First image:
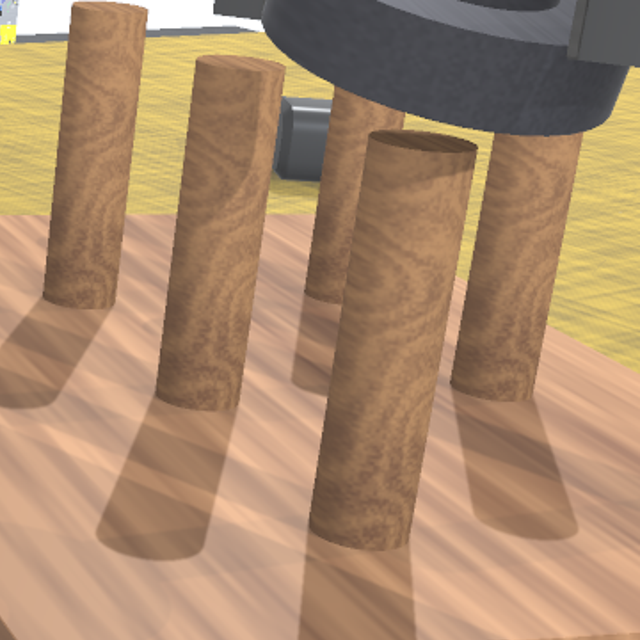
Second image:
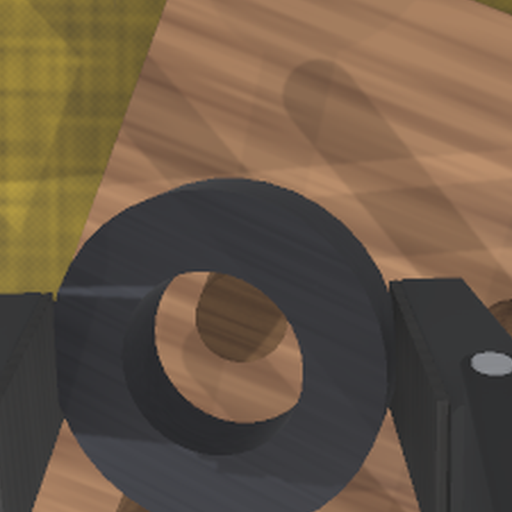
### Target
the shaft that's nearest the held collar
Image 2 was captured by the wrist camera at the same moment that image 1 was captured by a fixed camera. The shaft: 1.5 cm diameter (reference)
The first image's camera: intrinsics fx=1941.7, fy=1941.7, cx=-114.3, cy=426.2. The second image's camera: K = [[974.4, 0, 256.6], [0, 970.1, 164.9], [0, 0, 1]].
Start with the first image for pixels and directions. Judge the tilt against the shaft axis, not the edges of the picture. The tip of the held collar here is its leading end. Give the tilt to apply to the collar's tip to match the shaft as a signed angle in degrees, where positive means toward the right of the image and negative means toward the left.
+9°
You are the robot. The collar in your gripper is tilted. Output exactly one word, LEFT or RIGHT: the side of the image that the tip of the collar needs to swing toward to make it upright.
RIGHT
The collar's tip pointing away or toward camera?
away
